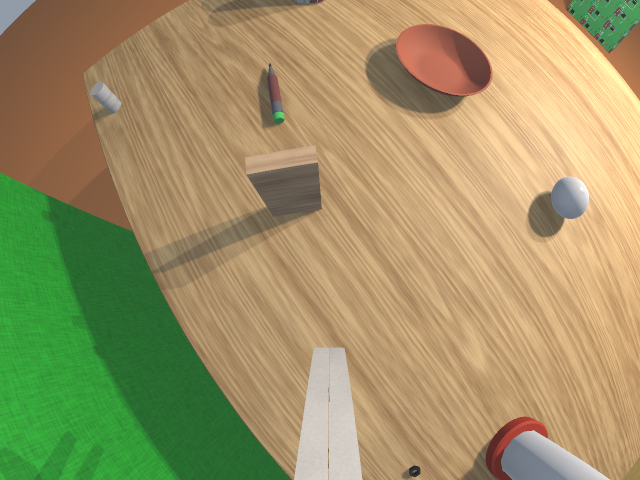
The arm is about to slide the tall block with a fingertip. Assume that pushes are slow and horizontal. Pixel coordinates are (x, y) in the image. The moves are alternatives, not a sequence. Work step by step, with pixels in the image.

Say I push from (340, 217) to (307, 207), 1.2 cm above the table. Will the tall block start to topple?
Center of mass: (290, 187)
The push is 1.2 cm up, and the edge of the base is 0.9 cm past the center of mass.
Tipping takes table friction over about 0.8, and most tables have less.
Answer: No

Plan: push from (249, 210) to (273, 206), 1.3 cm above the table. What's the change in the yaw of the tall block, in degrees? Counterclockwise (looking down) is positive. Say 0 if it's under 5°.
Center of mass: (290, 187)
The line of the push goes through the center of mass.
That leaves almost no lever to turn it.
Answer: 0
